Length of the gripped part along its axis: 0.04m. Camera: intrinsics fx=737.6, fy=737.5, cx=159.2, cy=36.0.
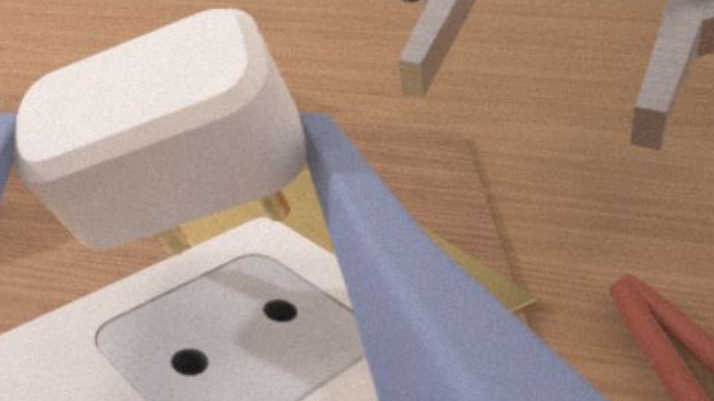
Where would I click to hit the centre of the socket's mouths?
[237, 335]
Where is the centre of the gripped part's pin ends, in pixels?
[227, 229]
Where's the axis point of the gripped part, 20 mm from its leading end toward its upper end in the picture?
[182, 163]
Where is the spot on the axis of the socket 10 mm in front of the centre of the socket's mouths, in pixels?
[238, 280]
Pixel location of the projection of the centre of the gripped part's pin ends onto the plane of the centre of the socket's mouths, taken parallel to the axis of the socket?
[227, 271]
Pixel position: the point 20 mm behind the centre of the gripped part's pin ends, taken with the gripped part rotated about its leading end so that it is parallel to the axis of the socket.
[229, 124]
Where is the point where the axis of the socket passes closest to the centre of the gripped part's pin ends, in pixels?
[238, 288]
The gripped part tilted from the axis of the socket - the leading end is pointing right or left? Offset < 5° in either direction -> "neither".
right
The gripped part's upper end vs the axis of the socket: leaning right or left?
left
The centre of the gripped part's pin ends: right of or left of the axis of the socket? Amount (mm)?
2 mm left
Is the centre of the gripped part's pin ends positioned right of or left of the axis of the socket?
left
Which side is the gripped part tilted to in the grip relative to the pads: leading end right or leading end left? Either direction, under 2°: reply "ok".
right
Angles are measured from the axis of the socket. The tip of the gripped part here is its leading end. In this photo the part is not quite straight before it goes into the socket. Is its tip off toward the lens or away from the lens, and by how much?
Away from the lens, 26°
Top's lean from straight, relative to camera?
26° toward the camera.
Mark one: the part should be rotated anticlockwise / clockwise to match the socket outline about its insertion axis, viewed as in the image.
anticlockwise
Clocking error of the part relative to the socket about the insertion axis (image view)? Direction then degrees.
CW 37 deg
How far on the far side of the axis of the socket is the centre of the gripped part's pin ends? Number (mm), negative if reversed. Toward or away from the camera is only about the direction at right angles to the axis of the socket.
16
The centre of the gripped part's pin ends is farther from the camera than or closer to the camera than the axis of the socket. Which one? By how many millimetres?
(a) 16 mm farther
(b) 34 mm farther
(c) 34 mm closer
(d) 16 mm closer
a
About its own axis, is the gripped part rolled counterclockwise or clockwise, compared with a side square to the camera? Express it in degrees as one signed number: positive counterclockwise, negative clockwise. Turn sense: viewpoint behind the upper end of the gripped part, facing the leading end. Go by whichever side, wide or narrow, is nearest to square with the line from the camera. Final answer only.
-21
